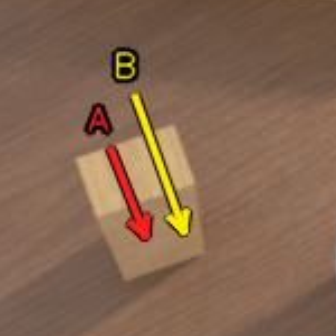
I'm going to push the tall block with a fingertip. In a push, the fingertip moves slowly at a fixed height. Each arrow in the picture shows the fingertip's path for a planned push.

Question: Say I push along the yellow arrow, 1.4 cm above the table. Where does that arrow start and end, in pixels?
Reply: From (135, 96) to (183, 231)

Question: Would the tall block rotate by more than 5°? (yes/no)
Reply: yes
